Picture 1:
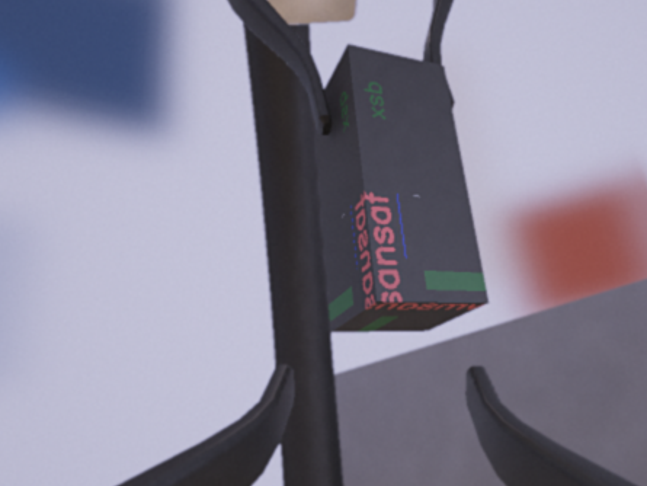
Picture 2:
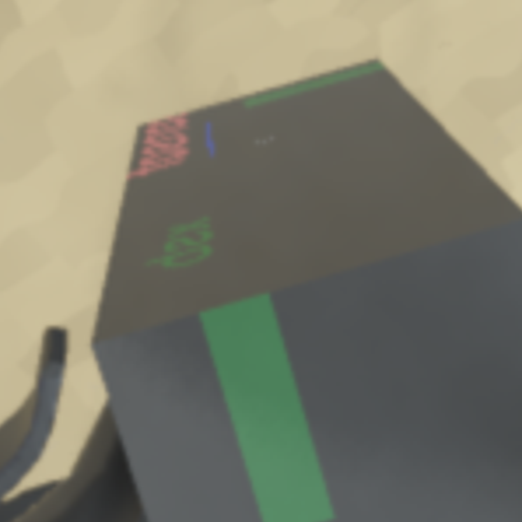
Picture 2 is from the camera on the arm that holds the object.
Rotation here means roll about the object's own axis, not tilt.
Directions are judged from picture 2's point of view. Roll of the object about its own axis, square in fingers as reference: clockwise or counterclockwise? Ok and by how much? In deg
15 degrees counterclockwise
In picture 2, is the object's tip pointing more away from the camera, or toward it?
away
